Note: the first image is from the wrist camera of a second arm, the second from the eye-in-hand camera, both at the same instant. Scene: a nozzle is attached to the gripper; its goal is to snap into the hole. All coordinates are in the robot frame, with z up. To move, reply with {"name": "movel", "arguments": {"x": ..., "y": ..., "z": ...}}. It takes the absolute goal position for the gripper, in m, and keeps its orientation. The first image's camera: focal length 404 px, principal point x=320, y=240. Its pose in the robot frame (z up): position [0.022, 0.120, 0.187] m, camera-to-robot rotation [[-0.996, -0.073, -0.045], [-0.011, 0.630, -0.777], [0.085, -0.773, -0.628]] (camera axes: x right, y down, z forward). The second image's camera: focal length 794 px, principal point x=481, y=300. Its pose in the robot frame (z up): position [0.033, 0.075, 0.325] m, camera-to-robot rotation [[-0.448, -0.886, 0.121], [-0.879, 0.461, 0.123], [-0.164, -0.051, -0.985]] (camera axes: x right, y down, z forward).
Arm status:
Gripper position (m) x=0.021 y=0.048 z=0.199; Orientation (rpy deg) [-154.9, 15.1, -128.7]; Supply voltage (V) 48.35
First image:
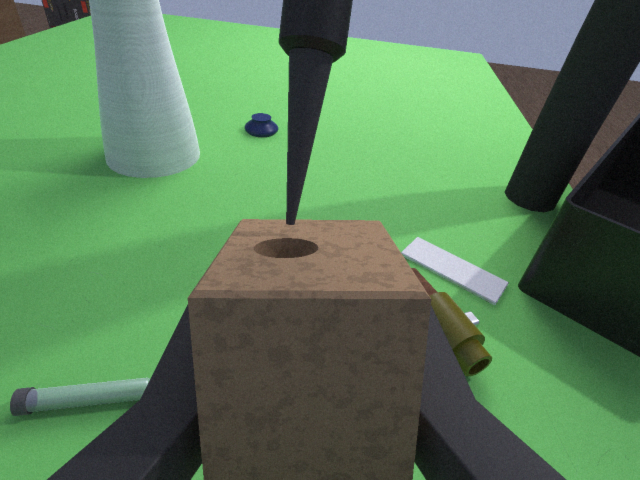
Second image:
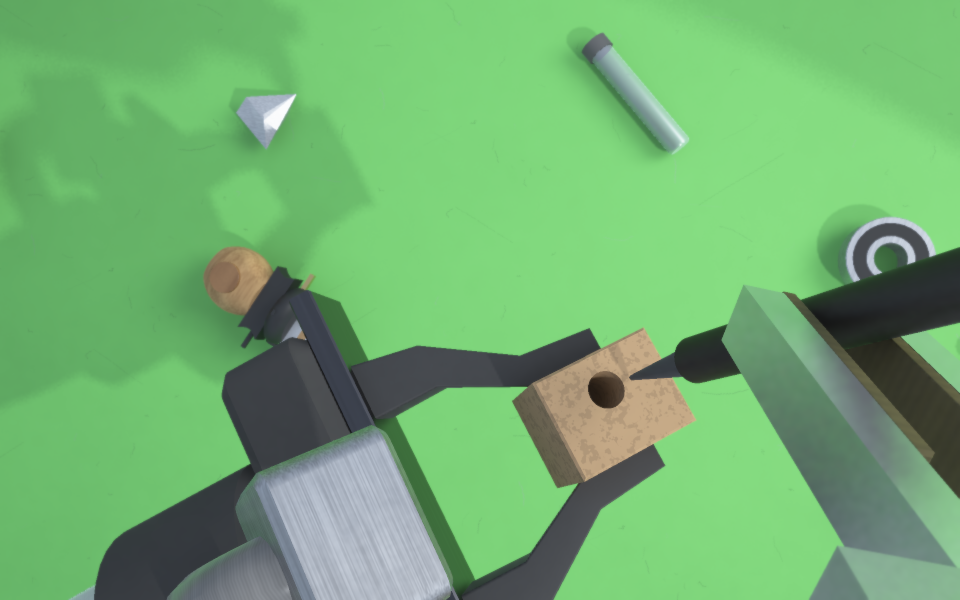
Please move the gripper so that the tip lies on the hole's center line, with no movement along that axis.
{"name": "movel", "arguments": {"x": 0.021, "y": 0.053, "z": 0.201}}

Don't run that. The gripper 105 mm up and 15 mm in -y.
{"name": "movel", "arguments": {"x": 0.021, "y": 0.033, "z": 0.304}}

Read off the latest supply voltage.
48.35 V
